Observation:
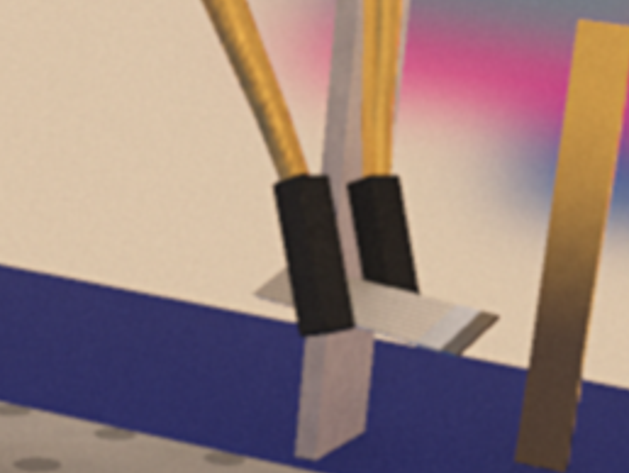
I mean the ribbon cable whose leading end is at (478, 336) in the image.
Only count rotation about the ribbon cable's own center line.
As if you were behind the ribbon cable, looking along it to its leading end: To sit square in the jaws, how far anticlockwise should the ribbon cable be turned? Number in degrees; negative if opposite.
31
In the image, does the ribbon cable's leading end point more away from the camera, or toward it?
Toward
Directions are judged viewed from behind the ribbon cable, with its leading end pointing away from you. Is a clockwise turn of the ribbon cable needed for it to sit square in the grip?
No
